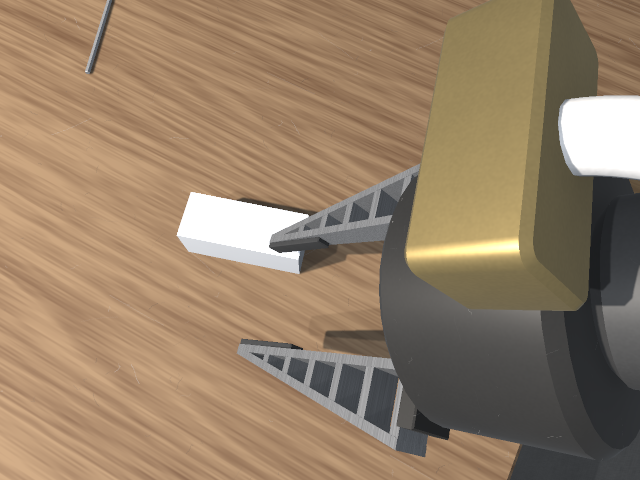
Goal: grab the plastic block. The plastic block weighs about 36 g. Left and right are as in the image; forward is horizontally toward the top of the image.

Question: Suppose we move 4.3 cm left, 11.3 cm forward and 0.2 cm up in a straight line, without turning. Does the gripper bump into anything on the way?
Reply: No
